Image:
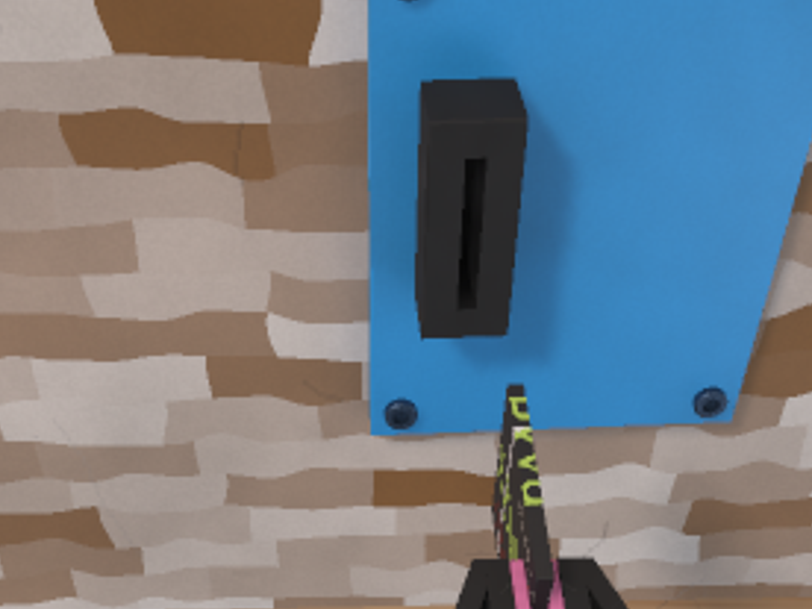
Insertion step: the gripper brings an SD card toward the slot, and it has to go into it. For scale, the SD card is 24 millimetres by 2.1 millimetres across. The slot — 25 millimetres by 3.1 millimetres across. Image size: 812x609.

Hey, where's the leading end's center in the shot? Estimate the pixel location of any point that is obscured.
(506, 449)

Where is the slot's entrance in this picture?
(471, 237)

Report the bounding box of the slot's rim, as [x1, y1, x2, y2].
[456, 157, 487, 309]

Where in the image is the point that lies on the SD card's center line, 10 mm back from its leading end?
(514, 504)

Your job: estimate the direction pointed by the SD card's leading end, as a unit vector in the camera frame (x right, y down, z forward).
[-0.02, -0.79, 0.61]

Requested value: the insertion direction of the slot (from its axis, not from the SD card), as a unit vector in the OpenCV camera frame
[-0.04, -0.73, 0.68]

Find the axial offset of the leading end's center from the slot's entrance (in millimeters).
37

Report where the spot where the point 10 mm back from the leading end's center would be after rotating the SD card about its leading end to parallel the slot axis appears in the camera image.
(516, 498)

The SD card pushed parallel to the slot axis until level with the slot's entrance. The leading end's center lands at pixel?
(475, 299)

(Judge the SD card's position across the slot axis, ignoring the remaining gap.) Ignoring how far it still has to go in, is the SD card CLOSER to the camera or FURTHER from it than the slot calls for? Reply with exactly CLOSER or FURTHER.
FURTHER

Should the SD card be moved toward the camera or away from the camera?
toward the camera

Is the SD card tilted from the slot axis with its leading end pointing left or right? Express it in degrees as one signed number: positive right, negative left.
3

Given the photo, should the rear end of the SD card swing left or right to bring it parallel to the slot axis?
right

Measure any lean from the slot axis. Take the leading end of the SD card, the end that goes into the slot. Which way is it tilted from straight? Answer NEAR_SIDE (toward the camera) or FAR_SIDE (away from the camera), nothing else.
NEAR_SIDE

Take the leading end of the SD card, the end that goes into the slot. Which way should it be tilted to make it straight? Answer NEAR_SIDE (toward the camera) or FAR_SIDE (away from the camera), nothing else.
FAR_SIDE
